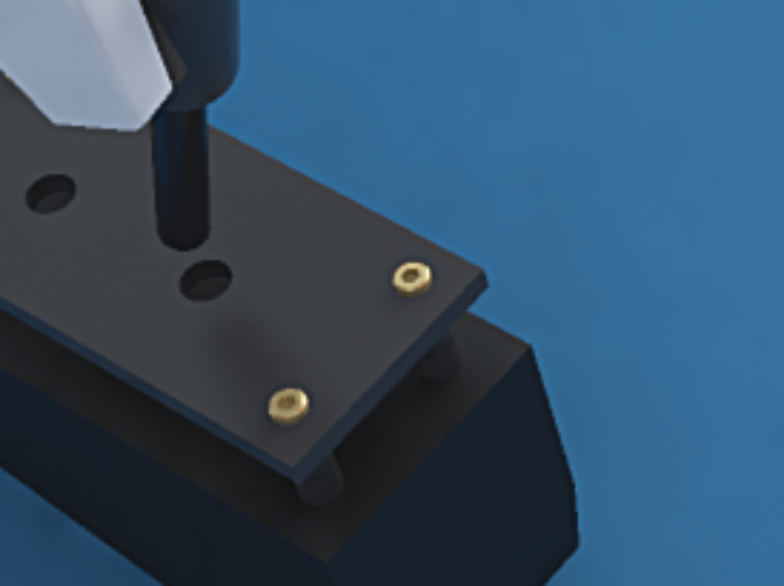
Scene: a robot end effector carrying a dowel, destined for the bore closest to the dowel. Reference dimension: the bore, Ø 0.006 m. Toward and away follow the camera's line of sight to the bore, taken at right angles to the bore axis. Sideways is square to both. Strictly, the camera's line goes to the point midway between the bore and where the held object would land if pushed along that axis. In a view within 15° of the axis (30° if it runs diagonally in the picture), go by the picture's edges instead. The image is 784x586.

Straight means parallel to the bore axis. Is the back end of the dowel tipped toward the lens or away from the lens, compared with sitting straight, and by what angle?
Toward the lens, 17°
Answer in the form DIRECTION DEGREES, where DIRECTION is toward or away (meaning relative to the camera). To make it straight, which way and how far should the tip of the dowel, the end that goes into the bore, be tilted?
toward 17
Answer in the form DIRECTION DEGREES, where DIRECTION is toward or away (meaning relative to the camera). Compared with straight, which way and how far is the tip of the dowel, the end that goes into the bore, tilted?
away 17
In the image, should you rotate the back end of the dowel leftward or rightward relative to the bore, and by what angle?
Leftward, 10°
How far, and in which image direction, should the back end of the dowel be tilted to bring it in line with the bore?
10° to the left
